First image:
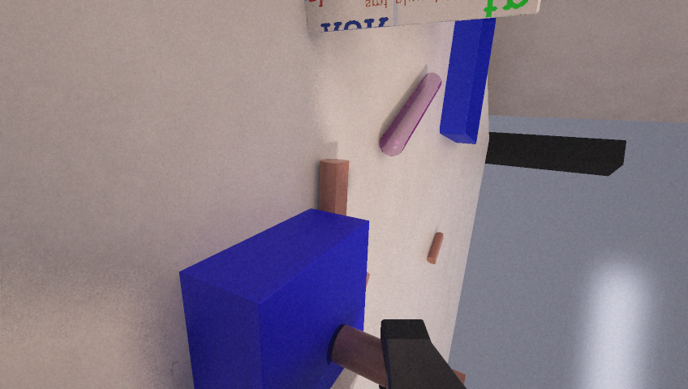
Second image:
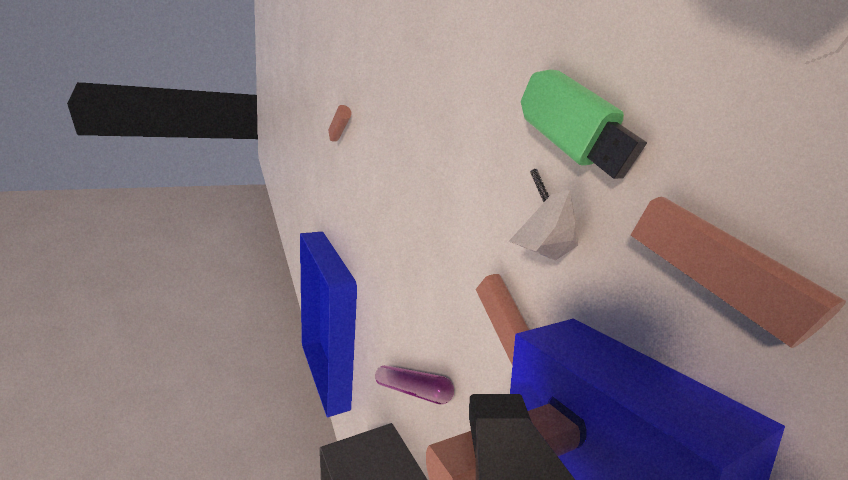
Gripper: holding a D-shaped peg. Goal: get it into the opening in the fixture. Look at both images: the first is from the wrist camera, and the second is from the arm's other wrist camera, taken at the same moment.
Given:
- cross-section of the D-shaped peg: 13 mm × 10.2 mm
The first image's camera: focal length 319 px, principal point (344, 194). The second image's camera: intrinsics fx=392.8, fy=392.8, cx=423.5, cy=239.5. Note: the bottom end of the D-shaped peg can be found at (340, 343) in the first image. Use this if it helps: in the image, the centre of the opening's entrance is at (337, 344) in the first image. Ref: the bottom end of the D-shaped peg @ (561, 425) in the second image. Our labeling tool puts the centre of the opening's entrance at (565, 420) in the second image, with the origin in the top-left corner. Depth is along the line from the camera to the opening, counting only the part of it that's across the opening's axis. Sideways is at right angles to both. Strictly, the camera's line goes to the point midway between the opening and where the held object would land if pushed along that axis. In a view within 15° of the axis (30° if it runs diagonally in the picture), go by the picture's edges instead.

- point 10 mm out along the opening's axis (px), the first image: (362, 355)
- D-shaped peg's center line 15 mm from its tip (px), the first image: (380, 361)
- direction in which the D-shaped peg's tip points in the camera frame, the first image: [-0.88, -0.19, 0.44]
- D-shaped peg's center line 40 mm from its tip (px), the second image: (440, 473)
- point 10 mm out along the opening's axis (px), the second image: (539, 432)
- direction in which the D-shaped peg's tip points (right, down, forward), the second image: [0.88, -0.06, 0.47]
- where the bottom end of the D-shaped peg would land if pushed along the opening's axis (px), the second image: (565, 424)
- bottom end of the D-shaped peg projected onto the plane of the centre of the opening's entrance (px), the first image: (337, 341)

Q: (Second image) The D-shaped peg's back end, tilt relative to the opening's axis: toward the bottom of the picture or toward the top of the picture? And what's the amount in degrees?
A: up, 1 degree

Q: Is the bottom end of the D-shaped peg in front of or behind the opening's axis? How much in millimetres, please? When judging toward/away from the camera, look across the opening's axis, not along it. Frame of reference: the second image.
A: behind, 0.9 mm

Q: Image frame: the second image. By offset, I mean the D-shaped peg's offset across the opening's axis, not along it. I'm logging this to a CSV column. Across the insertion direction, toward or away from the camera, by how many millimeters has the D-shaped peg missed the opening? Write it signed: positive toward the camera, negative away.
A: -0.9

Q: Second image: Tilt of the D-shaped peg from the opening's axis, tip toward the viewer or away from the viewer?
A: away

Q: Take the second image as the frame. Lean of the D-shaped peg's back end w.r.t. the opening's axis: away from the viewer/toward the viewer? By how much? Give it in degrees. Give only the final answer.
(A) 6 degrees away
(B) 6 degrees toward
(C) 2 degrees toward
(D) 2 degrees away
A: C
